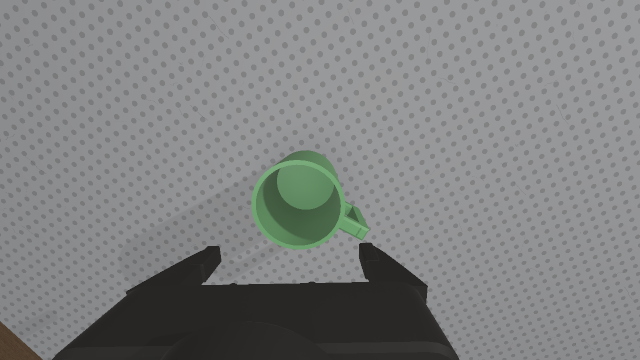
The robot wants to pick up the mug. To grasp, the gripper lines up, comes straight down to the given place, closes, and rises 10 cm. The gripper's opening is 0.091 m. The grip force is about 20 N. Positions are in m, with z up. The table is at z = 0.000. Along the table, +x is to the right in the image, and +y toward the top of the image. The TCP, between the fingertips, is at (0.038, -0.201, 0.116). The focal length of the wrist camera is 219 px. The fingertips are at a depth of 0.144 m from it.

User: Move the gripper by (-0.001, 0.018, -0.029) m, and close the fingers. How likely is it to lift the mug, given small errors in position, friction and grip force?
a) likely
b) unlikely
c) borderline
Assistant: c
